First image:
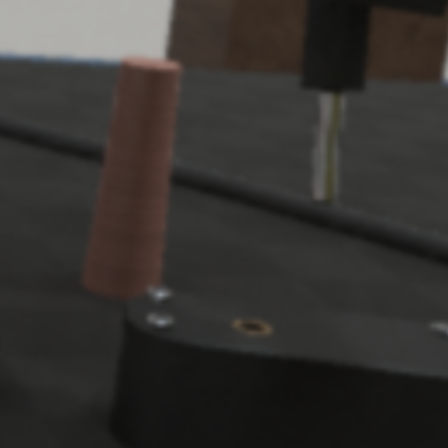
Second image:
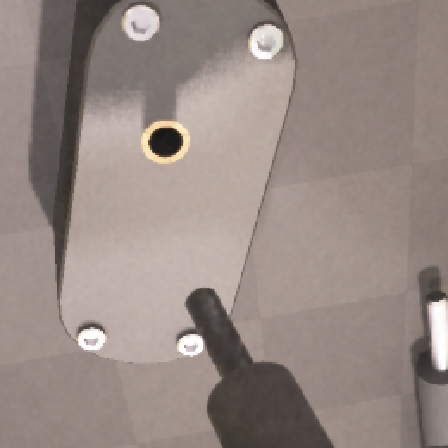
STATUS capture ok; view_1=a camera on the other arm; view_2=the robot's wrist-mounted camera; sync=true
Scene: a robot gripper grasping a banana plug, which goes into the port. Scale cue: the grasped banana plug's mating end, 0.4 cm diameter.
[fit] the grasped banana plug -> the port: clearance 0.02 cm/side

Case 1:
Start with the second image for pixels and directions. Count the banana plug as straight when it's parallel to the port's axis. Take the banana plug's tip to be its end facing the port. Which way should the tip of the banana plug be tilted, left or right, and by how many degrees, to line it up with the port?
Right, 10 degrees
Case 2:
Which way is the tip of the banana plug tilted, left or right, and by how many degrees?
Left, 10 degrees
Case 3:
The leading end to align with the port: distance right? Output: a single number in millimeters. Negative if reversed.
-0.1
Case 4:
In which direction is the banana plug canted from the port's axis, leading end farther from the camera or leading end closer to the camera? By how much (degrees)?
0°
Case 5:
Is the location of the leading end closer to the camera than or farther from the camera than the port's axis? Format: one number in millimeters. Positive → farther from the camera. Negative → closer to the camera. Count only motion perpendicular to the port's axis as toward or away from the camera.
8.7
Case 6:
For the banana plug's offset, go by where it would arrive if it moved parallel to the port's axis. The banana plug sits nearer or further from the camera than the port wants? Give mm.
Further, 8.7 mm.
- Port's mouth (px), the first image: (252, 327)
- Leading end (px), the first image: (322, 203)
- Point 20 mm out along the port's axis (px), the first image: (271, 208)
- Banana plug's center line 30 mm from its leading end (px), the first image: (338, 12)
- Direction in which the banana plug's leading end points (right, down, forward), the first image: [-0.04, 0.99, 0.14]
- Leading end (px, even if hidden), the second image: (200, 298)
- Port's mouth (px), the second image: (165, 141)
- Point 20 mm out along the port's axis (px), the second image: (185, 233)
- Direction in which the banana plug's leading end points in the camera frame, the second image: [-0.33, -0.64, 0.69]
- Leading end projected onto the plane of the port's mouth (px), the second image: (178, 198)
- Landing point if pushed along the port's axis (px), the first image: (301, 327)
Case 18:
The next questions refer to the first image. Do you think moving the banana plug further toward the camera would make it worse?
No
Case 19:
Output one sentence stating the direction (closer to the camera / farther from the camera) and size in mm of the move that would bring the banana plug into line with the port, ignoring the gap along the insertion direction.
Move it 4.2 mm closer to the camera.
